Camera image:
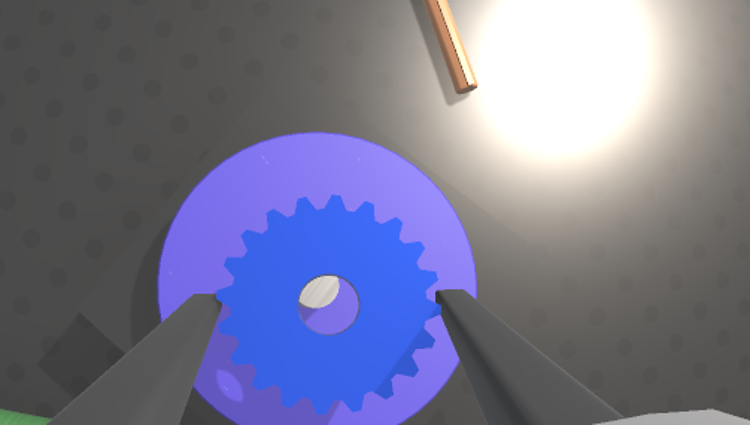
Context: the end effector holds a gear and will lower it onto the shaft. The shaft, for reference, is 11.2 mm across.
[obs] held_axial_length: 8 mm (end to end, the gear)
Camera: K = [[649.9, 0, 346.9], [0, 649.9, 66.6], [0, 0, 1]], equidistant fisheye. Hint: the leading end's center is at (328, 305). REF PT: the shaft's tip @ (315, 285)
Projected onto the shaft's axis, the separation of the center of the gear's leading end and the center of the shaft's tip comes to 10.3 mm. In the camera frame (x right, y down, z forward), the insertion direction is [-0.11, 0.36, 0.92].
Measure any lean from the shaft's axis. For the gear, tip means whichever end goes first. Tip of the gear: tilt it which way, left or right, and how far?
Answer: 5° to the left
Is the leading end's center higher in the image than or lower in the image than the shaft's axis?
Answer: Lower
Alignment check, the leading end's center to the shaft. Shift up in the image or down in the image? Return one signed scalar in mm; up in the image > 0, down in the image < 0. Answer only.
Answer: 5
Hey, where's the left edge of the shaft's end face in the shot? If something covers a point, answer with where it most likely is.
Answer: (292, 284)
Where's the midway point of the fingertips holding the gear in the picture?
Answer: (328, 300)
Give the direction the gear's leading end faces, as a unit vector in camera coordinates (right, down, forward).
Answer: [-0.03, 0.37, 0.93]
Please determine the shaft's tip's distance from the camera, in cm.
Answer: 15.9 cm
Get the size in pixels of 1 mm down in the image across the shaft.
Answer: 4.1
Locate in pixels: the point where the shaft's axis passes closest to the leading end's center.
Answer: (318, 283)
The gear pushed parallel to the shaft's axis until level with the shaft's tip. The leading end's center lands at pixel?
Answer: (325, 305)
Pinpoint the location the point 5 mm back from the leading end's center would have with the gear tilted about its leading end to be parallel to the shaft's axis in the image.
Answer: (330, 304)
